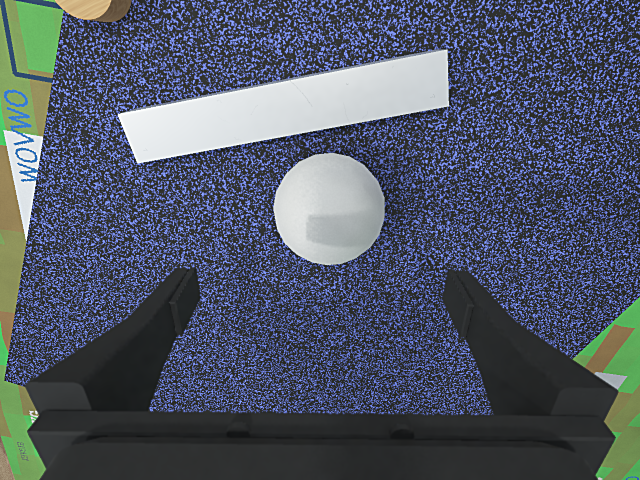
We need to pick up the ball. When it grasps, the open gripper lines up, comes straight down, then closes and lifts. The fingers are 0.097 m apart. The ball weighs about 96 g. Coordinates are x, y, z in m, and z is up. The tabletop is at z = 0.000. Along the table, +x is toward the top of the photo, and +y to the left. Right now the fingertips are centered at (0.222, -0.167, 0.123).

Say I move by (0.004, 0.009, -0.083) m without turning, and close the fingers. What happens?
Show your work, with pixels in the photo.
Open fingertips: (223, 198) and (389, 199)
Their height above the table: 0.041 m
Way in: clear.
The fingers overlap it by 0.027 m from their tips.
Width at the pads: 0.064 m
Once gripped, the pads press on it about 15° from head-on.
Weight: about 96 g
Center of mass: (329, 209), 0.010 m horizontally from the middle of where it's gripped
The pads can hold that.
Answer: It's held firmly, and lifts cleanly.

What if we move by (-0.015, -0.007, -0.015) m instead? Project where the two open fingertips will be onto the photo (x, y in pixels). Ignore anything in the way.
(228, 292) and (444, 294)

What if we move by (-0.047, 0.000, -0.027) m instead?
(227, 330) and (415, 332)

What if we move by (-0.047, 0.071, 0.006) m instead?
(50, 378) and (270, 381)

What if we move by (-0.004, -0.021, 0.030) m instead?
(238, 342) and (534, 345)

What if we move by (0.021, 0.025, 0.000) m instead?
(122, 233) and (384, 235)

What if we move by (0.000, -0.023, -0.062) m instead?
(274, 219) and (453, 220)

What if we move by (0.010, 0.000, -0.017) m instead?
(207, 239) and (436, 241)

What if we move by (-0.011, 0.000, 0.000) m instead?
(202, 304) and (440, 306)
